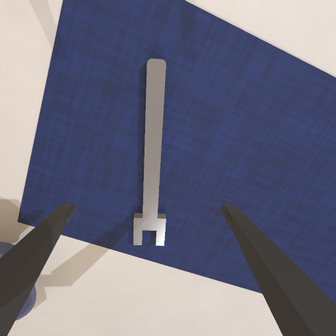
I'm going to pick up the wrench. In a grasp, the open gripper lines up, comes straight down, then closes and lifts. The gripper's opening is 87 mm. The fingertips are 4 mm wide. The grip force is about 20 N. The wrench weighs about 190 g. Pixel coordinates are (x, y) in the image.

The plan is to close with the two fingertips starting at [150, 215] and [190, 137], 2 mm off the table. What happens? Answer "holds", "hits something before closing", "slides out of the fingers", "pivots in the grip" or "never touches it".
hits something before closing
